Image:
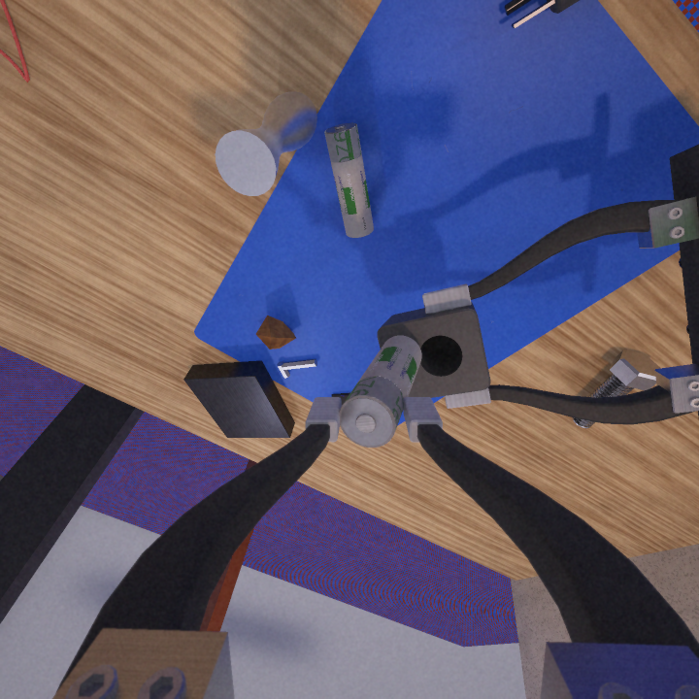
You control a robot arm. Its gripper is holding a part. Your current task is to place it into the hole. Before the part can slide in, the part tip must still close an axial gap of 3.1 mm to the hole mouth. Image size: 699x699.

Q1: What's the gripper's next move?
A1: Swing the part's back end 3 deg right and 6 deg up in the image, pivoting on its tip. Shift the part 19.5 mm right. Then push it straight in.
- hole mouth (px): (440, 356)
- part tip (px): (401, 354)
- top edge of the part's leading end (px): (401, 335)
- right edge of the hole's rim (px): (462, 357)
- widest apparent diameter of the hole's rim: 43 px
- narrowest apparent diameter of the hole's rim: 41 px
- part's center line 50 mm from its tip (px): (379, 397)
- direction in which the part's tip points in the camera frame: [0.30, -0.32, 0.90]
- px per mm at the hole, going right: 2.0
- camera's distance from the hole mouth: 20.3 cm
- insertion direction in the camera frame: [0.26, -0.22, 0.94]
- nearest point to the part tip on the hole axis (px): (440, 357)
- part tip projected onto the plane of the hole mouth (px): (402, 353)
